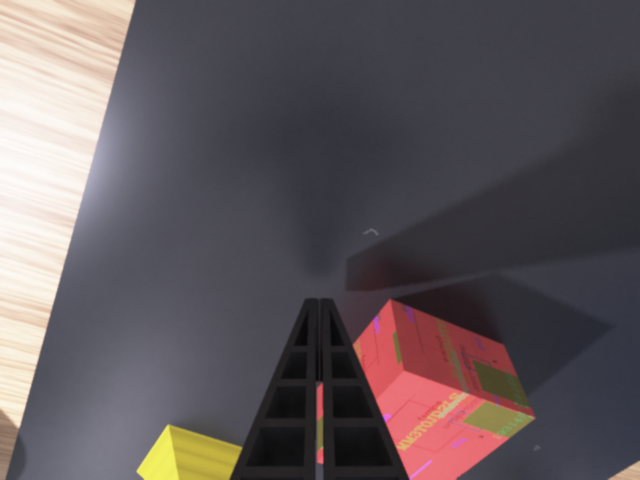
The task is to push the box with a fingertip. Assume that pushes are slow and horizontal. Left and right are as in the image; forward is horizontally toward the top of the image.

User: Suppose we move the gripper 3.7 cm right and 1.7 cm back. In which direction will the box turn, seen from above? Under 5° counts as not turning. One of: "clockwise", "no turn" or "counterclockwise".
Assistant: clockwise

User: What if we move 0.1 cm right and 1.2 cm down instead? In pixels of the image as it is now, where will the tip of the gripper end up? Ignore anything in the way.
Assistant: (322, 292)

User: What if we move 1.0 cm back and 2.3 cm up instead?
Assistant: (319, 386)

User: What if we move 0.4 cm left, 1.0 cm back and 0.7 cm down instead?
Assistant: (309, 320)

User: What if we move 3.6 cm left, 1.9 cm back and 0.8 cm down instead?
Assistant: (229, 333)
